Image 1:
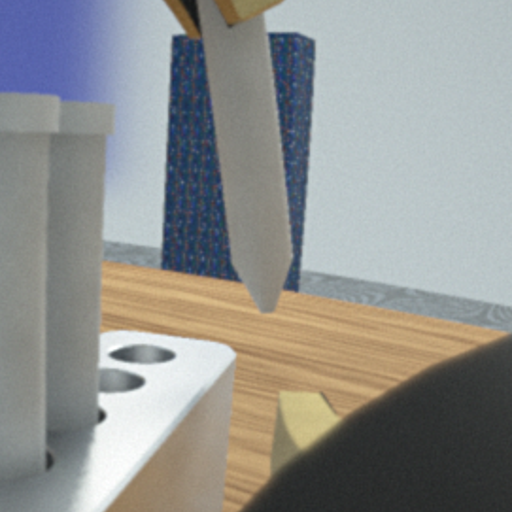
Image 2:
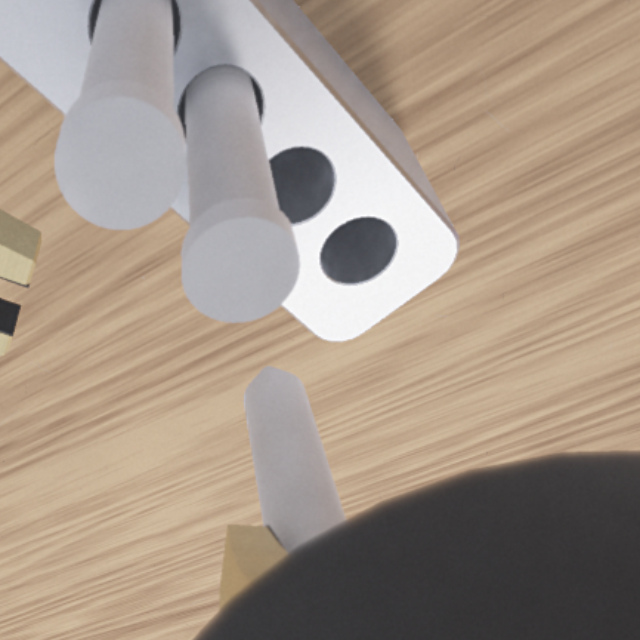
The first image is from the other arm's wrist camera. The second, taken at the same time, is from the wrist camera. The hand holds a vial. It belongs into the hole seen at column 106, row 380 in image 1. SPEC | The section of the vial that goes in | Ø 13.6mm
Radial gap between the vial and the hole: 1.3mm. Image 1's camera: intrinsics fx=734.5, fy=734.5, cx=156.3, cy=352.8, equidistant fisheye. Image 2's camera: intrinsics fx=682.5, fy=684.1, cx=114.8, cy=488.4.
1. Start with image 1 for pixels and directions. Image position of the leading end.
[267, 311]
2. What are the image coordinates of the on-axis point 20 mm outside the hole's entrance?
[109, 287]
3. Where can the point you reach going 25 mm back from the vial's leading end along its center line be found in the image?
[256, 203]
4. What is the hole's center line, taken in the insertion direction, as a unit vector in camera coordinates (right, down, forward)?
[-0.05, 0.96, 0.28]
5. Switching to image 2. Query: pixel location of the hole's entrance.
[294, 188]
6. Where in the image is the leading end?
[268, 372]
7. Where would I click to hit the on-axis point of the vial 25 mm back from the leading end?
[281, 428]
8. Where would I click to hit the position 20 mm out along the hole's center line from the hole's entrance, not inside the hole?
[307, 237]
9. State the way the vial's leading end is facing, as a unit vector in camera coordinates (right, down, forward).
[0.07, -0.60, 0.80]
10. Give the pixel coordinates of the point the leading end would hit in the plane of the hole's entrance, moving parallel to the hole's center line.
[263, 337]
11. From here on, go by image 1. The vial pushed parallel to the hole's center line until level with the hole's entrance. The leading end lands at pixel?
[262, 368]
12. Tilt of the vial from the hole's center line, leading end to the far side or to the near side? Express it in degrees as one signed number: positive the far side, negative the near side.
6
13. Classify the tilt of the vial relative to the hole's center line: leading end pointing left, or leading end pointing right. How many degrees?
right, 10 degrees
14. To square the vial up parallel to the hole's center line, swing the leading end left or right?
left
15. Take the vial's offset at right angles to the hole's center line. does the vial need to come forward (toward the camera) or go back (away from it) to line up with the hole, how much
forward, 15.4 mm
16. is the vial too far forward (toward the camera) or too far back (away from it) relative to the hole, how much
too far back, 15.4 mm
